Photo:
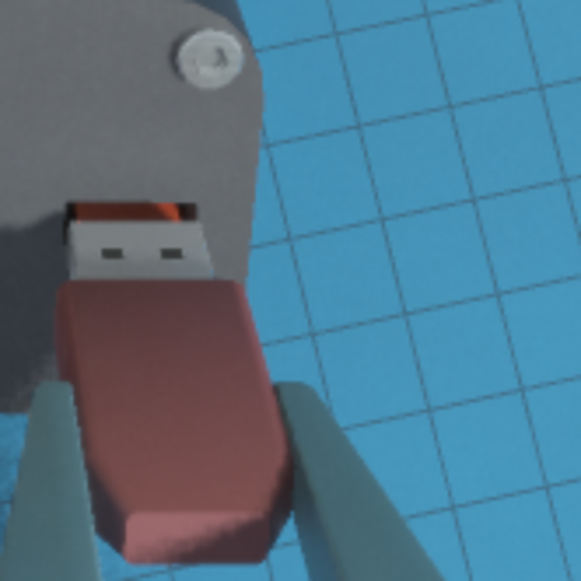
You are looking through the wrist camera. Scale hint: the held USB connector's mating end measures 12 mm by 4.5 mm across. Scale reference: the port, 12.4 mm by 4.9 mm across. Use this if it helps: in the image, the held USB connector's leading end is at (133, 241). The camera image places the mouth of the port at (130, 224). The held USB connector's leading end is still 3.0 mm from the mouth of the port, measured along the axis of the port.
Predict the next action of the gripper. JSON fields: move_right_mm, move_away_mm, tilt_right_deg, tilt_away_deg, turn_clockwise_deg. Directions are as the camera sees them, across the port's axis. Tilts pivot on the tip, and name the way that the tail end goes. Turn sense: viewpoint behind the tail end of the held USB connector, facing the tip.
{"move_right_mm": 0.0, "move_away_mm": 0.0, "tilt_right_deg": 0, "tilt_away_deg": 0, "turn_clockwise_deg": 1}
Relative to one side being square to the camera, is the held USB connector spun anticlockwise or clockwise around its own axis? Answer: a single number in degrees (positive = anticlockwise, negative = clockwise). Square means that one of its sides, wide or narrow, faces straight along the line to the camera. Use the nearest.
-12.9
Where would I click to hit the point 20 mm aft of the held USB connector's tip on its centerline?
(160, 365)
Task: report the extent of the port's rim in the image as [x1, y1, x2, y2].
[62, 200, 198, 248]
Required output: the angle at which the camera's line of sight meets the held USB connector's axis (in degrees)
31.6
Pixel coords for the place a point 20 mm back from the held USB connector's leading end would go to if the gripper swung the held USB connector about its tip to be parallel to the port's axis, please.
(160, 365)
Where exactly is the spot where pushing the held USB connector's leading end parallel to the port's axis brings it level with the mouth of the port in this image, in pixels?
(130, 224)
